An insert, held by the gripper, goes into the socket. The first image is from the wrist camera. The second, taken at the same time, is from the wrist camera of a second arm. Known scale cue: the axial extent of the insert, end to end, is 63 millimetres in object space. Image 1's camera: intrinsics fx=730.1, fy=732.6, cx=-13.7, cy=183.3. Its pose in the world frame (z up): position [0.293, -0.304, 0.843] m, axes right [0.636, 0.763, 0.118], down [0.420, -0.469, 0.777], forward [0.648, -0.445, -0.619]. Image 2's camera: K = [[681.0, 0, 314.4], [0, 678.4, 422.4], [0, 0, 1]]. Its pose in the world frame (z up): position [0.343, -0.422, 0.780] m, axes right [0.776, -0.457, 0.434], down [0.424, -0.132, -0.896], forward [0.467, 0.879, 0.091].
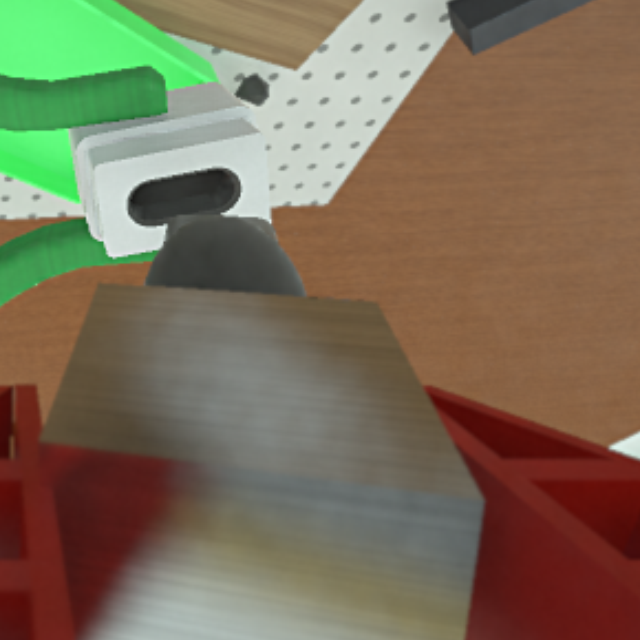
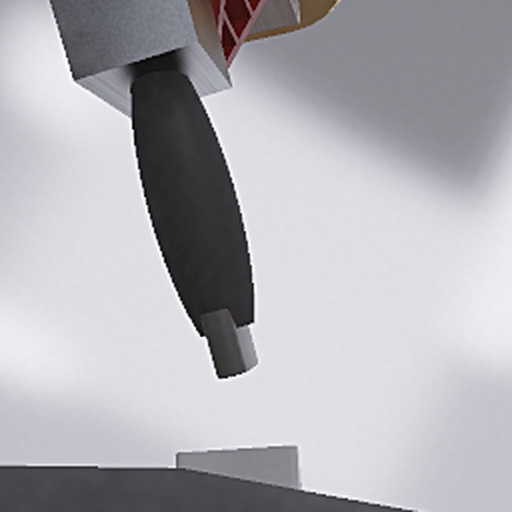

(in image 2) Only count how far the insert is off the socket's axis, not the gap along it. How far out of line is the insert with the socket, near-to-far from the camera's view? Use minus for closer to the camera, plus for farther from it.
+1.7 mm
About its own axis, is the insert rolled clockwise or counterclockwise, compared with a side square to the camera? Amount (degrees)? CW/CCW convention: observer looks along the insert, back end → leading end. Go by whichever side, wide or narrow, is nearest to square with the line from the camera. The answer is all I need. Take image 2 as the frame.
13.0° clockwise
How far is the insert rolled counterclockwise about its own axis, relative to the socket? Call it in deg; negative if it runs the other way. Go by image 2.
-8.3
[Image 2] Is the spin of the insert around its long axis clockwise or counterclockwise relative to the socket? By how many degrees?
8.3° clockwise
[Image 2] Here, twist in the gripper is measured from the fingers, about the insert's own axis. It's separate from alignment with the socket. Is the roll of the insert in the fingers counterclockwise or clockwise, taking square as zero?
counterclockwise
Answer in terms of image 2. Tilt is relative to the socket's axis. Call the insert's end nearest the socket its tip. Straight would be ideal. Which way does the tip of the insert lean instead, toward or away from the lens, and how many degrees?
Away from the lens, 14.0°
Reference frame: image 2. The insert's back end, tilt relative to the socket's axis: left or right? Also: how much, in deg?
12.0° left
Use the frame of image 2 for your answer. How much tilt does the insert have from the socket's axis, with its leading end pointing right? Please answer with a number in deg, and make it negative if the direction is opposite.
12.0
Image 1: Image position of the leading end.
[219, 231]
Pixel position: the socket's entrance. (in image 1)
[183, 197]
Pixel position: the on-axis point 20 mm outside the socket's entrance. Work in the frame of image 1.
[225, 263]
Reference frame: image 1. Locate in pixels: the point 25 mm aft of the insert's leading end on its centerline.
[222, 307]
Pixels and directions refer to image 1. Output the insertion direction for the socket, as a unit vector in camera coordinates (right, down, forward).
[-0.01, -0.38, 0.92]
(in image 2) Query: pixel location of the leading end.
[239, 371]
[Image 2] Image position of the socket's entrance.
[244, 452]
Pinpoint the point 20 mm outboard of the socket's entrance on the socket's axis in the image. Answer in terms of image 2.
[236, 317]
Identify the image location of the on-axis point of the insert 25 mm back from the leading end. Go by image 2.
[192, 201]
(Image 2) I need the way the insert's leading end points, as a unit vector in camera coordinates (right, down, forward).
[0.25, 0.95, 0.18]
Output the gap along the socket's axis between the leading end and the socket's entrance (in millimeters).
12.2
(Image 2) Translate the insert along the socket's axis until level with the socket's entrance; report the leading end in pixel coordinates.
[244, 453]
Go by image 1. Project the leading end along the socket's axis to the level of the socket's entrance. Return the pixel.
[194, 194]
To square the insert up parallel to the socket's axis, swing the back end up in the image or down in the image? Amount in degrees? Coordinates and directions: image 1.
7.4° down
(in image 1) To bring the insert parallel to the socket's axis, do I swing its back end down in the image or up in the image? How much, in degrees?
7.4° down
